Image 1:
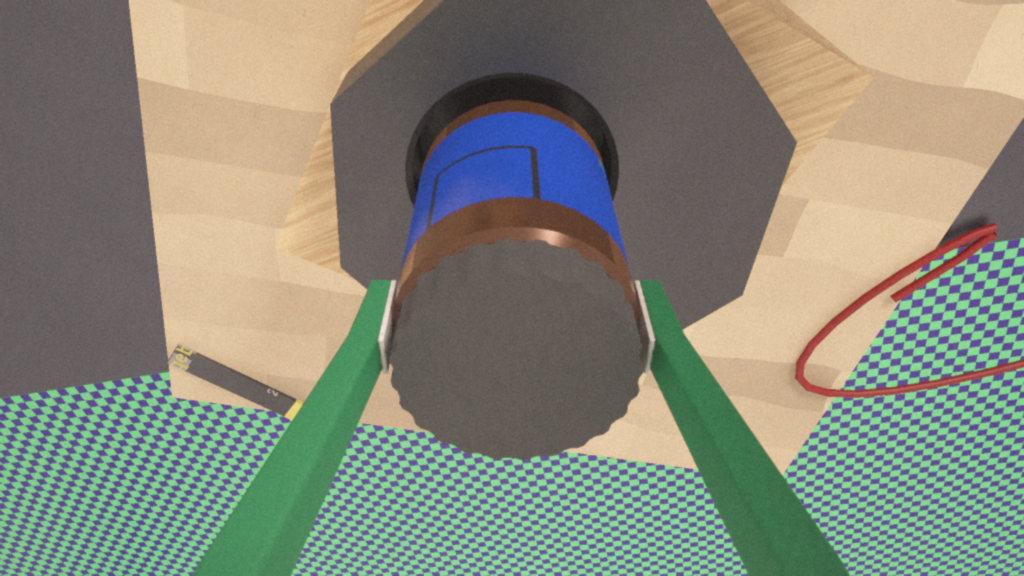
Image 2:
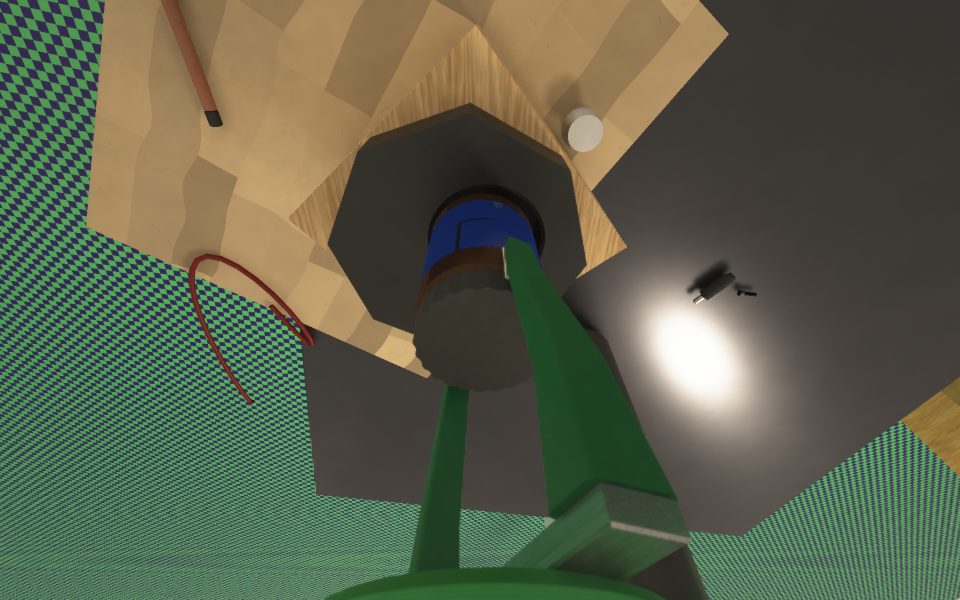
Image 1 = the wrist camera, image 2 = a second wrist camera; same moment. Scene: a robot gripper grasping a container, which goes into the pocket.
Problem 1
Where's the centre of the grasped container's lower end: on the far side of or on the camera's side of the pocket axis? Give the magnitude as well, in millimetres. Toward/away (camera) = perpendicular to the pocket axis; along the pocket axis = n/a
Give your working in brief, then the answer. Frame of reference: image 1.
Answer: Image 1: leading end at [513, 185], pocket at [512, 178]
Image 2: leading end at [482, 240], pocket at [486, 241]
Let g be the gap along the axis, d the offset away from image 1's camera, and s the offset to the right in image 1
s ≈ 0.3 mm
In image 1 it looks 2.3 mm out along the axis: 0.46 g + 0.89 d = 2.3
In image 2 it looks -0.6 mm out along the axis: 0.46 g - 0.36 d + 0.81 s = -0.6
Solving: g = 0.1 mm, d = 2.5 mm
Final answer: 2.5 mm to the far side
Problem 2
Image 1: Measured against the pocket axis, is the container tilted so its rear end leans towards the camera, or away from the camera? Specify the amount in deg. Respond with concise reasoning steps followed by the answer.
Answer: Leading end at [513, 185]
50 mm back along its center line: [514, 280]
If it were straight, that would be at [514, 280]
The difference has a component of 0.1 px towards the camera
At about 3.27 px/mm, that's 0.1 / 3.27 = 0.0 mm
Its rear end leans asin(0.0 / 50) = 0° that way
Final answer: 0°
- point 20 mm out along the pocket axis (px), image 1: [512, 211]
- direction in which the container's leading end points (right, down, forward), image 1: [0.00, -0.59, 0.81]
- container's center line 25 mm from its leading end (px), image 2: [482, 264]
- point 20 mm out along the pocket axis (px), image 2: [486, 260]
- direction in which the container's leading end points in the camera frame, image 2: [0.00, -0.59, 0.81]
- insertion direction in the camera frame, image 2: [0.00, -0.59, 0.81]
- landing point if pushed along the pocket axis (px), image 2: [482, 240]
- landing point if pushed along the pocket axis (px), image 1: [513, 185]
